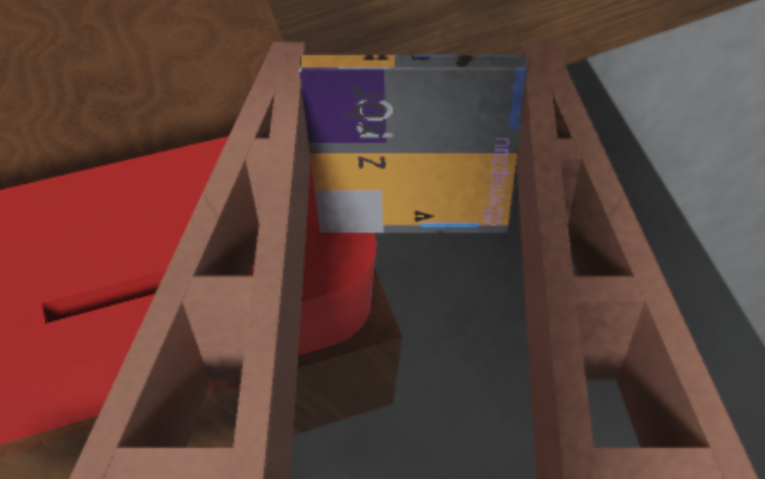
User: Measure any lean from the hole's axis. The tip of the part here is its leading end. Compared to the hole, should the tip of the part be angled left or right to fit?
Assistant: Left.
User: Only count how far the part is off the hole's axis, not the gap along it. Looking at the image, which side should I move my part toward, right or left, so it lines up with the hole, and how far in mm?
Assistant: Left, 34 mm
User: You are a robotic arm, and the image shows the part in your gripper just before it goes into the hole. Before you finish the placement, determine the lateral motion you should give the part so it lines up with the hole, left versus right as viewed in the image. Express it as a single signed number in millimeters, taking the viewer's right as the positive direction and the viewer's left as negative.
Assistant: -34 mm
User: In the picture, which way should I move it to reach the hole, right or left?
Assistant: left
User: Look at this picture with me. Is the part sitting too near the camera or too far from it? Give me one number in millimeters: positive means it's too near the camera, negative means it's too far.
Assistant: -6 mm
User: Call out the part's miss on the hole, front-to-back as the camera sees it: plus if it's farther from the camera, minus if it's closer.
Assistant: +6 mm
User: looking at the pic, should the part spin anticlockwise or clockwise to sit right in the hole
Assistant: anticlockwise
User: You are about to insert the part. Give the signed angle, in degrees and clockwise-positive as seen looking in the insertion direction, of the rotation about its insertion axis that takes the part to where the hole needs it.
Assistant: -20°
